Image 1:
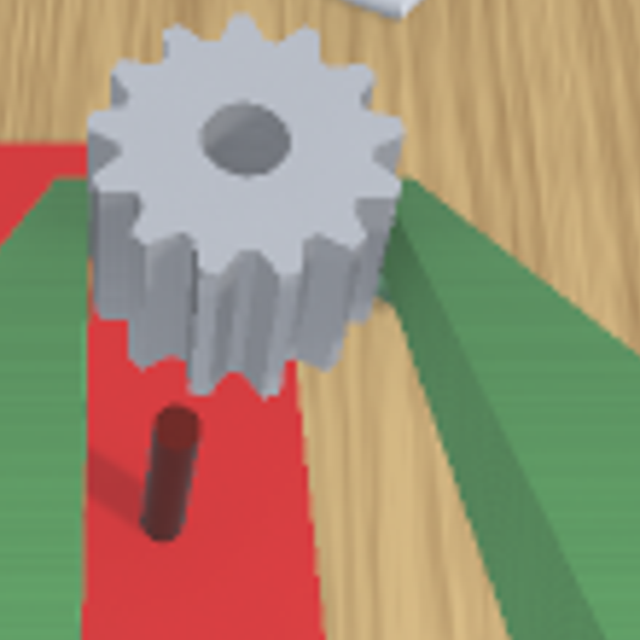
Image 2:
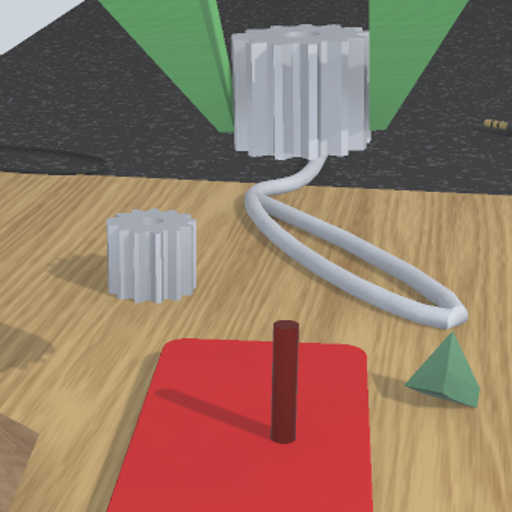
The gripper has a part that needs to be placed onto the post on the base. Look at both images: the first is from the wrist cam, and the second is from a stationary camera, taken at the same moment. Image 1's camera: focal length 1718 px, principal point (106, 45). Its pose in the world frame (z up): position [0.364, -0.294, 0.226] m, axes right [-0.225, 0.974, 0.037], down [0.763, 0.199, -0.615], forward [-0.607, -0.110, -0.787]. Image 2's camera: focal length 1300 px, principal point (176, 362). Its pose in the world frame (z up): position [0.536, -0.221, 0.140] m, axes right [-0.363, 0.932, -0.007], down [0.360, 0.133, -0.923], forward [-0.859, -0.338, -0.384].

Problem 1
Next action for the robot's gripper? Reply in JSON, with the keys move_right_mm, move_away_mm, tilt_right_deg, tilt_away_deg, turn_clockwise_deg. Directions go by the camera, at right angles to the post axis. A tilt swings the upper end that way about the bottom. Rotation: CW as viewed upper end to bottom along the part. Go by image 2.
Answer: {"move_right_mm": -2.2, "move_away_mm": 2.9, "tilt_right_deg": 2, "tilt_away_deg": 0, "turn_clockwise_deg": 0}
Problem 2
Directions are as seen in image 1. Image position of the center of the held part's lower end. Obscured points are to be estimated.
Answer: (231, 268)
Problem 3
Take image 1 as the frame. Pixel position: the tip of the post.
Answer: (177, 427)
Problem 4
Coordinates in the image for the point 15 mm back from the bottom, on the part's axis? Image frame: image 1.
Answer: (240, 186)
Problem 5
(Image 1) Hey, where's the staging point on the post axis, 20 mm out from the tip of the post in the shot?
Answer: (189, 348)
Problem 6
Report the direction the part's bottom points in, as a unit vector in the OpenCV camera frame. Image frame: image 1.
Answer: [0.00, 0.62, 0.79]
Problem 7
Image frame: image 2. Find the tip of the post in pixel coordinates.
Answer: (286, 324)
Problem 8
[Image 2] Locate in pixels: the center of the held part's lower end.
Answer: (301, 144)
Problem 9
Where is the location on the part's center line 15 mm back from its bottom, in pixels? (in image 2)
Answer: (301, 72)
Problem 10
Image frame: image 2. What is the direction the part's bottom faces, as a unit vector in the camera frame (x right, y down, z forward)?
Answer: [0.04, 0.92, 0.38]
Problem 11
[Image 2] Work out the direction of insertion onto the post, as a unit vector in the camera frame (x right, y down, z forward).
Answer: [0.01, 0.92, 0.38]
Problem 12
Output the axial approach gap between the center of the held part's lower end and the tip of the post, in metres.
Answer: 0.0420
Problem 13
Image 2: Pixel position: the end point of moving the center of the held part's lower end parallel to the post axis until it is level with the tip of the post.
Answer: (296, 329)
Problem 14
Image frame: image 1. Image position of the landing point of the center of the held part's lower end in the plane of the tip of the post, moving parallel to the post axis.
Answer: (197, 448)
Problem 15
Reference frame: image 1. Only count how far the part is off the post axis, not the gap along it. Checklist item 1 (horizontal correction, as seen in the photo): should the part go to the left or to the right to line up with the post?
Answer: Left
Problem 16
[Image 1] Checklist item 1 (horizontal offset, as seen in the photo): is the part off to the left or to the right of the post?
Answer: Right
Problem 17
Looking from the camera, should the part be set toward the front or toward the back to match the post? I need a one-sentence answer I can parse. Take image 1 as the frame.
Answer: It should be set toward the back.
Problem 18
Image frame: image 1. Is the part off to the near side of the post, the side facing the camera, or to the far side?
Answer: near
